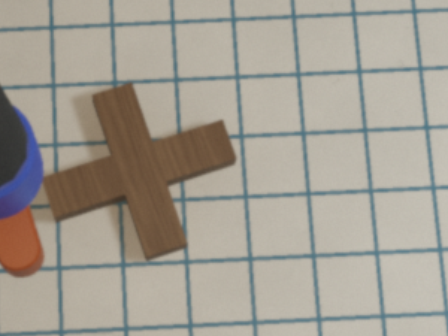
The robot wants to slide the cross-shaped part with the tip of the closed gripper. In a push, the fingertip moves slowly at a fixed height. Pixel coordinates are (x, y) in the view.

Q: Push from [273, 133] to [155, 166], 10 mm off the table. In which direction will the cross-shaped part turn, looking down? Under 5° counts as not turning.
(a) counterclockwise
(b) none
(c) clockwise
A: b

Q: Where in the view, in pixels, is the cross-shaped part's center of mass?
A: [139, 171]
